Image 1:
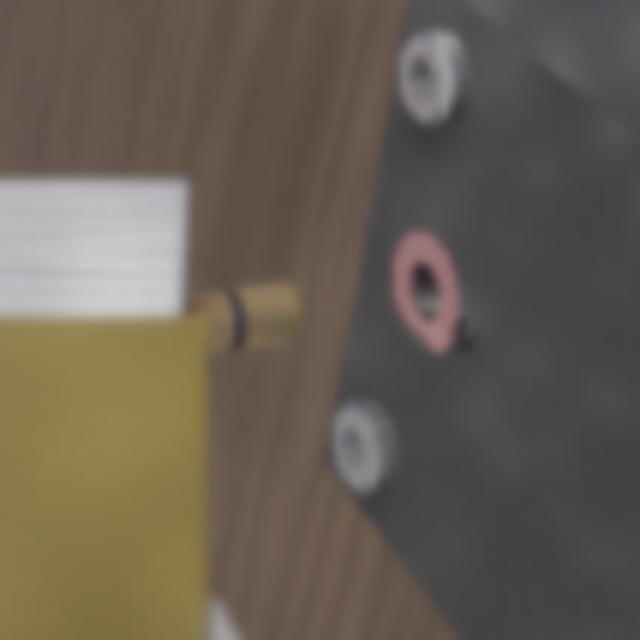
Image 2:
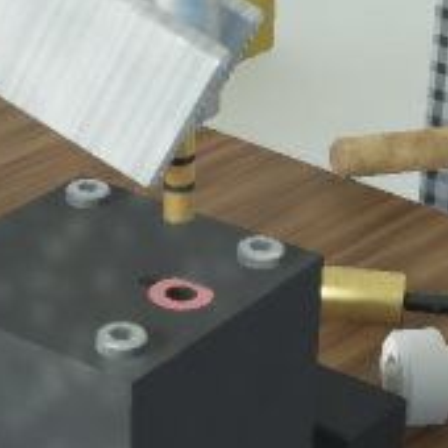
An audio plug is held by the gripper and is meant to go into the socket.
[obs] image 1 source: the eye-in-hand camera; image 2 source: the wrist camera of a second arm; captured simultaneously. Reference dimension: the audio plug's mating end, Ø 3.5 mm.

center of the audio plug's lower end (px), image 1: (296, 311)
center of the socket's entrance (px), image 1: (425, 291)
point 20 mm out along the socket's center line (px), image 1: (137, 334)
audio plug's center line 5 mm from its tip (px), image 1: (223, 320)
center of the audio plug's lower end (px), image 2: (178, 219)
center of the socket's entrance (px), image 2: (180, 293)
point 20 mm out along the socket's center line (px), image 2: (185, 136)
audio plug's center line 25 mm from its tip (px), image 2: (180, 15)
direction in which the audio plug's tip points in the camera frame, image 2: [0.04, 0.89, 0.45]
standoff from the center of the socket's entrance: 9.6 mm
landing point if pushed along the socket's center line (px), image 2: (176, 293)
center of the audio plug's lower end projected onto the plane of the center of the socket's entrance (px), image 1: (429, 291)
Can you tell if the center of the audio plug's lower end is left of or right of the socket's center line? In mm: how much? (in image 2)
left, 0.5 mm
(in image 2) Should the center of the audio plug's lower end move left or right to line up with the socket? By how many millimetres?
right, 0.5 mm
